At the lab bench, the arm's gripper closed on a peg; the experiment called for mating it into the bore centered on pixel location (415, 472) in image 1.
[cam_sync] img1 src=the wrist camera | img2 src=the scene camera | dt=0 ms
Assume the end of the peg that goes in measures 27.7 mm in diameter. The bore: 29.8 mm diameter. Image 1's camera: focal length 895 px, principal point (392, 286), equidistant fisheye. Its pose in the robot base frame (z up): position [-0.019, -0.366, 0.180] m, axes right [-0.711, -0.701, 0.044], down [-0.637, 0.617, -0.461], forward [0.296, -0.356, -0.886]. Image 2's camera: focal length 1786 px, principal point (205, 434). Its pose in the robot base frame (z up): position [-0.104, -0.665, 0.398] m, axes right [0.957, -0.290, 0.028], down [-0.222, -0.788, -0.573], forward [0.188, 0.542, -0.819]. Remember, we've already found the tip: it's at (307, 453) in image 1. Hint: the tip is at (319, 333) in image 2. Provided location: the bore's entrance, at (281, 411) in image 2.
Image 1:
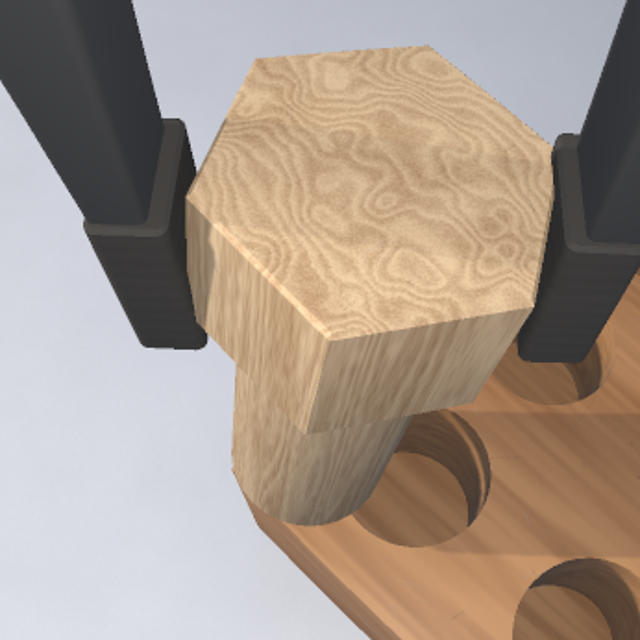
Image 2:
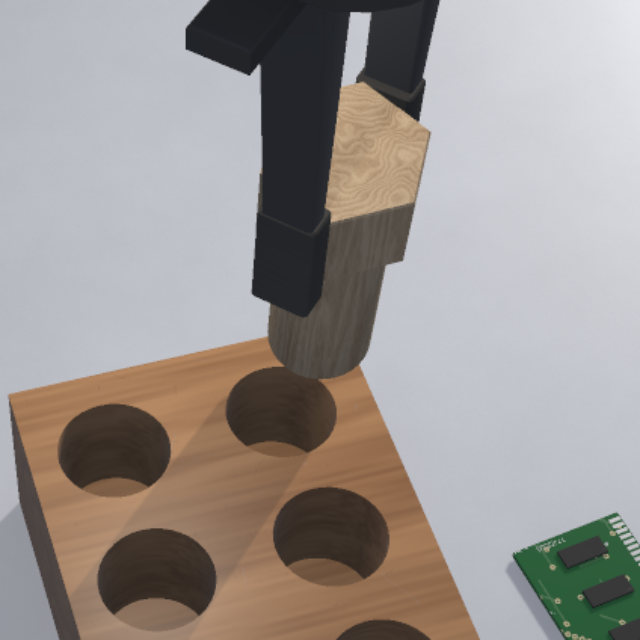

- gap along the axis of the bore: 11 mm

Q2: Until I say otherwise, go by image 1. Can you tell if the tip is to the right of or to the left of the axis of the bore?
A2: left

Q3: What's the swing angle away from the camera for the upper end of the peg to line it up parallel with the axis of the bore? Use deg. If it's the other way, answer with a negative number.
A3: -4
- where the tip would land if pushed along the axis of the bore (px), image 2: (315, 358)
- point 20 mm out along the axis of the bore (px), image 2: (286, 365)
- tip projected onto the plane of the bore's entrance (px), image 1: (309, 469)
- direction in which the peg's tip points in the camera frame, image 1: [-0.18, 0.51, 0.84]
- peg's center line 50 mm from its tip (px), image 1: (343, 323)
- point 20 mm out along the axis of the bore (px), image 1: (422, 441)

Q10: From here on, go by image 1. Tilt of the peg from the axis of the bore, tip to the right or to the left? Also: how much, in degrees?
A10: left, 8°

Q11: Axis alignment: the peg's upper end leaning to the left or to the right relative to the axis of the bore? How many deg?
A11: right, 8°
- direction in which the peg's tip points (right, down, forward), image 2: [-0.02, 0.45, 0.89]
